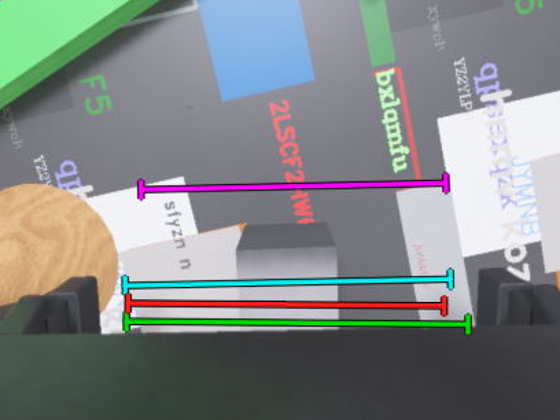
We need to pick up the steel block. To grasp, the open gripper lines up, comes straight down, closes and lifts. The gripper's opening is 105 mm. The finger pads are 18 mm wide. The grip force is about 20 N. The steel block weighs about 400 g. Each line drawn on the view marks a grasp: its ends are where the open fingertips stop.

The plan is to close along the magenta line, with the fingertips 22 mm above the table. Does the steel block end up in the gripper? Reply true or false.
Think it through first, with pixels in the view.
Open fingertips: (141, 189) and (445, 183)
Way in: clear.
Between the pads: nothing. They close 8 mm to the side of it.
Answer: false
